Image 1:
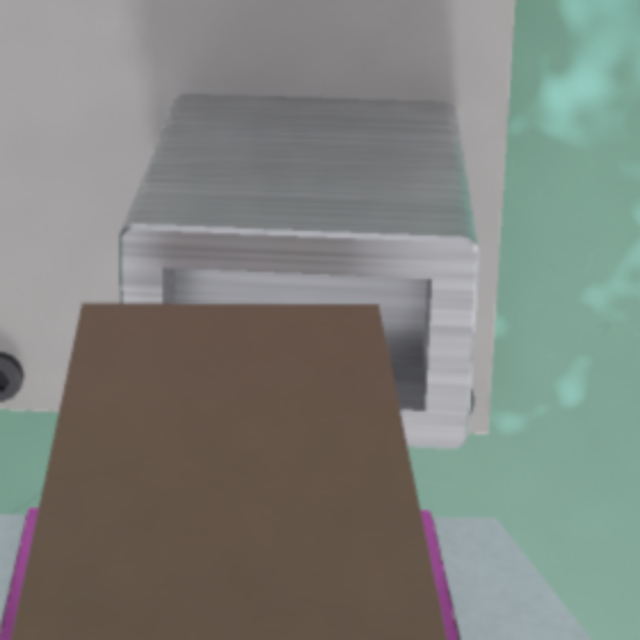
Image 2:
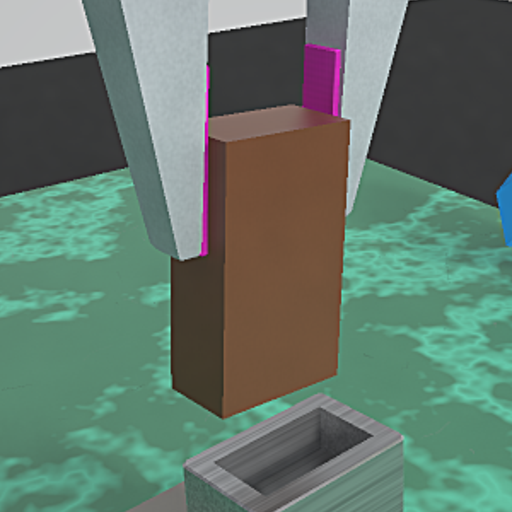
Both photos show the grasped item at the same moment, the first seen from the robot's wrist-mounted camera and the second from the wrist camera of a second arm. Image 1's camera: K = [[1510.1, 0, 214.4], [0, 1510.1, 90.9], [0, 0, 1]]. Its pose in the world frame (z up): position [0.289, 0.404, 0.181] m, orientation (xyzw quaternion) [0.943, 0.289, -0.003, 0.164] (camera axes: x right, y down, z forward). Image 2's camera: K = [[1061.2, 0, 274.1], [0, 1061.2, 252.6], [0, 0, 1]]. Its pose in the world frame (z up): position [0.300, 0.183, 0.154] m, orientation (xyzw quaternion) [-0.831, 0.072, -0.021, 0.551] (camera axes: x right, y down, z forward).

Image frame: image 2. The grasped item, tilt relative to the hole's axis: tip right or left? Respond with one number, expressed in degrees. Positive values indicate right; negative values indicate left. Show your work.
Tip at (255, 381)
30 mm back along its center line: (259, 217)
If it were straight, that would be at (246, 221)
The difference has a component of 13.6 px right
At about 6.11 px/mm, that's 13.6 / 6.11 = 2.2 mm
Its tail end leans asin(2.2 / 30) = 4° that way, so its tip points left
Final answer: -4
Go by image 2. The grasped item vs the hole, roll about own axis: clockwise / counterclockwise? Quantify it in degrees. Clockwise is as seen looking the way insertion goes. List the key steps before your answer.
Across its tip, its midline runs from (196, 403) to (309, 361)
Matched to the hole, that would run from (196, 403) to (309, 361)
So it's rolled about 0°
Final answer: 0 deg
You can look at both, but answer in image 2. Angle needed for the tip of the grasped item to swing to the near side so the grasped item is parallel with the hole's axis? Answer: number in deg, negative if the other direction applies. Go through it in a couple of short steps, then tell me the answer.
If it were straight, the grasped item would be seen about 60° from end-on
It's seen about 63° from end-on
Its tail end leans 63 - 60 = 3° to the far side, so its tip points to the near side
Final answer: -3
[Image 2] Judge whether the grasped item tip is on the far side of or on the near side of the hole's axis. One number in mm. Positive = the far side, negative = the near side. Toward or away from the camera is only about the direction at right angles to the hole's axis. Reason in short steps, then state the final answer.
Image 2: tip at (255, 381), hole at (294, 448)
Image 1: tip at (229, 375), hole at (294, 340)
Let g be the gap along the axis, d the offset away from image 2's camera, and s the offset to the right in image 2
s ≈ -6.3 mm
In image 2 it looks 11.8 mm out along the axis: 0.83 g + 0.55 d + 0.01 s = 11.8
In image 1 it looks 3.8 mm out along the axis: 0.46 g - 0.73 d + 0.51 s = 3.8
Solving: g = 14.6 mm, d = -0.4 mm
Final answer: -0.4
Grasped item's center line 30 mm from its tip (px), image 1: (229, 588)
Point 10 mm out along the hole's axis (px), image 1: (289, 390)
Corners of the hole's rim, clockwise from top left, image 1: (162, 267), (432, 279), (426, 411), (163, 398)
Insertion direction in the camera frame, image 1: [0.10, -0.31, 0.95]
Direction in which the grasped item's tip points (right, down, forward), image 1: [0.01, -0.32, 0.95]
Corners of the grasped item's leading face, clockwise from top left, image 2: (171, 388), (284, 348), (337, 375), (222, 419)
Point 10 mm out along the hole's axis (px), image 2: (292, 400)
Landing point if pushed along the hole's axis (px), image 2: (259, 452)
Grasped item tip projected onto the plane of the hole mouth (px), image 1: (243, 303)
